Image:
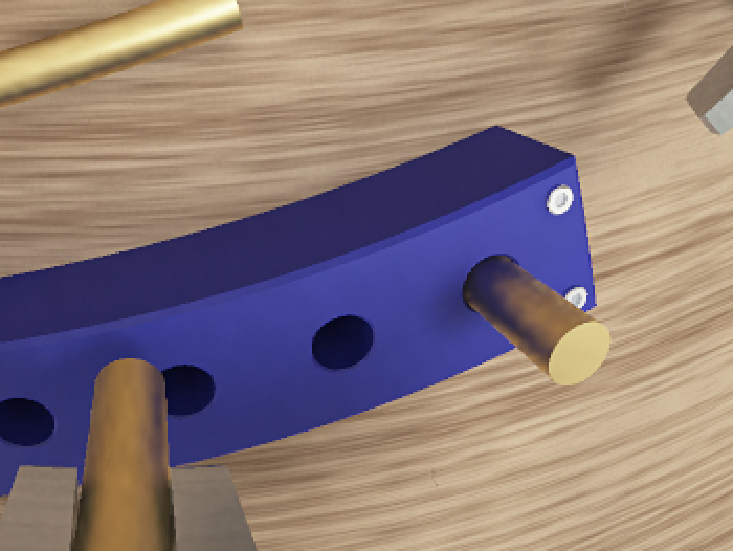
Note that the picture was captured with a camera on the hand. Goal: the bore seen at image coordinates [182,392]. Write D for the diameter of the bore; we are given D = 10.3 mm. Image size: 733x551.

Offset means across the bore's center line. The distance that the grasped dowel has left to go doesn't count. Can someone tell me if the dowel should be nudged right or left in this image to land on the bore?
It should be nudged right.
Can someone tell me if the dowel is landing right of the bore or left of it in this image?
It's landing left of it.
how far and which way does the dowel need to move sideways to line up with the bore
8 mm right
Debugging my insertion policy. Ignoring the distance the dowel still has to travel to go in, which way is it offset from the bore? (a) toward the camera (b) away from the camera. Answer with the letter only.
a
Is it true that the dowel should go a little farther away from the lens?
Yes
